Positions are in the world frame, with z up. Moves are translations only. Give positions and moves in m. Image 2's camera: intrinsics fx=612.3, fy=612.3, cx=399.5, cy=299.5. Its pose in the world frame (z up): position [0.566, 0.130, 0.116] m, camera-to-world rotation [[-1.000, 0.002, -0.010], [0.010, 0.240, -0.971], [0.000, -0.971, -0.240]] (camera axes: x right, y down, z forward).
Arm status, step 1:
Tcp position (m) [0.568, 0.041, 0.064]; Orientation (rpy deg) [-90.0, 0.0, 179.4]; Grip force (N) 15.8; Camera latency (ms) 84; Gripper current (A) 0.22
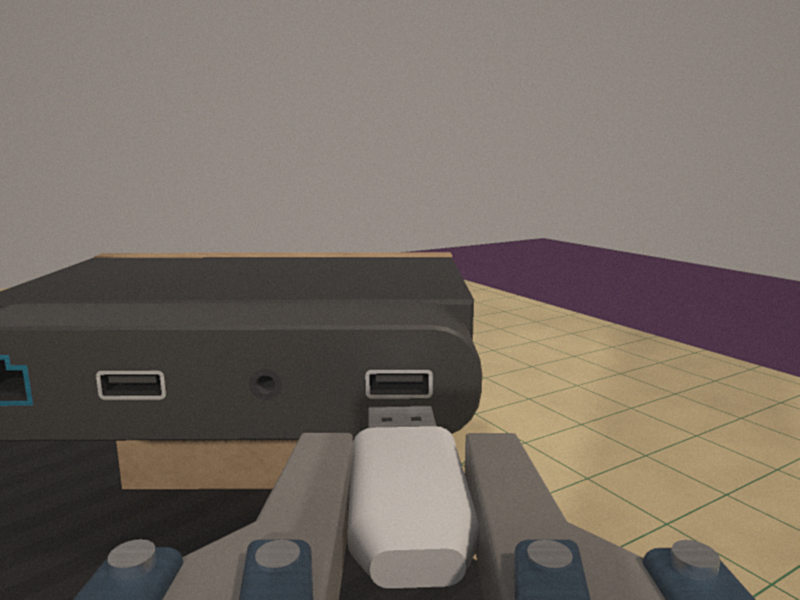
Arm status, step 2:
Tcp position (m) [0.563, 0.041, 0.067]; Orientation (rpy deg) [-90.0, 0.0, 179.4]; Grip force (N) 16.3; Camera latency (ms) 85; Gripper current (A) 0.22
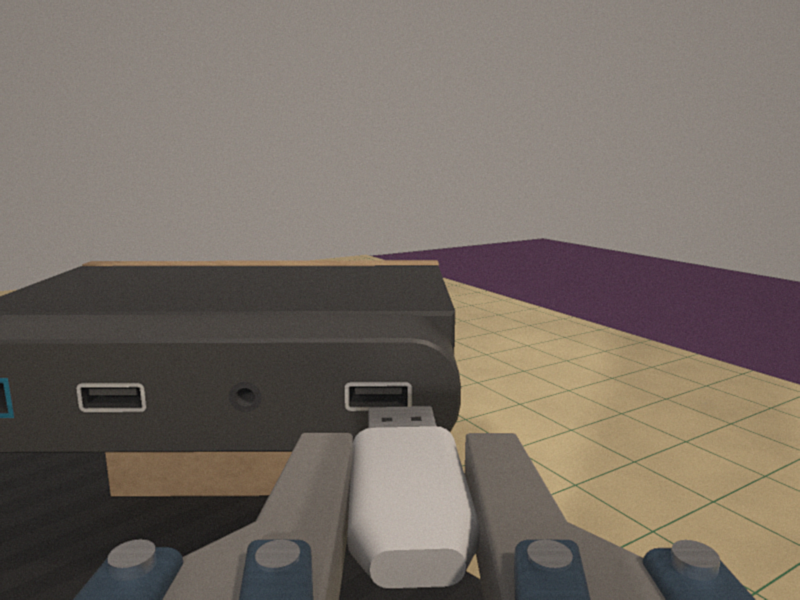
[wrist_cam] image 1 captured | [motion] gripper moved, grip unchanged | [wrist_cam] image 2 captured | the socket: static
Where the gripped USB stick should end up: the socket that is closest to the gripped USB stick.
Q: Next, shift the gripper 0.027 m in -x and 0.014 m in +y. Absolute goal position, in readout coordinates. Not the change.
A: [0.536, 0.055, 0.067]
